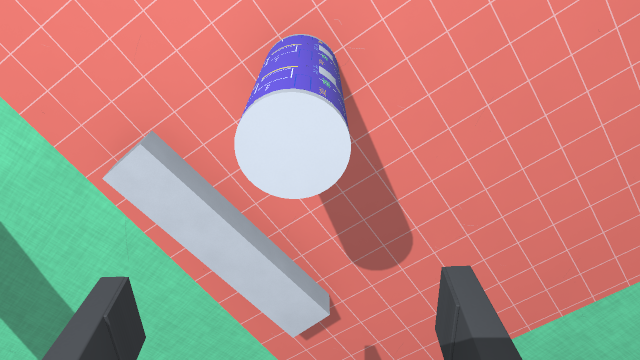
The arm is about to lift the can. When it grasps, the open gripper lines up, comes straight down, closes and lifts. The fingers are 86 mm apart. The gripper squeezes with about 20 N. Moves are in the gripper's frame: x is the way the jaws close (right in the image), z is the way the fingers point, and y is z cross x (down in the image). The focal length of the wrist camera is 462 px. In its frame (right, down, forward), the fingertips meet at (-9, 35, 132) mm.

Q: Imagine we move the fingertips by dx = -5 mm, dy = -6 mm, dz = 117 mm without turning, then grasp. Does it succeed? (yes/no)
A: yes
